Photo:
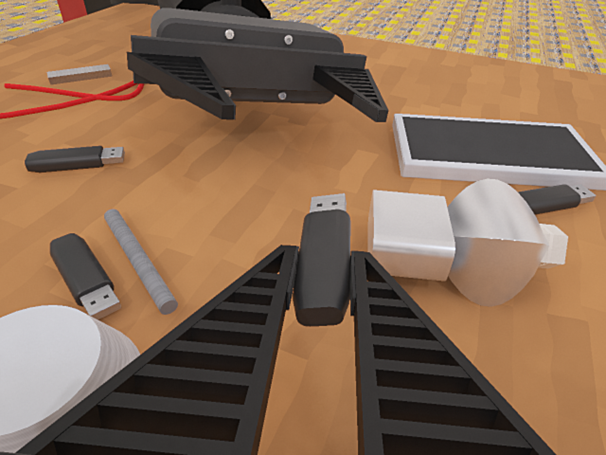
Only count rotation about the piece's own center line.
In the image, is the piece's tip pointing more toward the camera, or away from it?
away

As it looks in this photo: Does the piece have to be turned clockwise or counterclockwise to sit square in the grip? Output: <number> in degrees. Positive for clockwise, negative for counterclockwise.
+13

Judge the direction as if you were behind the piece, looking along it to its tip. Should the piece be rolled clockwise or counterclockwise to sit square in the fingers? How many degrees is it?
clockwise, 13°

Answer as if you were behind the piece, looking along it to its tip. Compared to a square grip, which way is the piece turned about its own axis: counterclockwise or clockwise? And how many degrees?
counterclockwise, 13°

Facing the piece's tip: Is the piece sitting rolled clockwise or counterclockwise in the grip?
clockwise
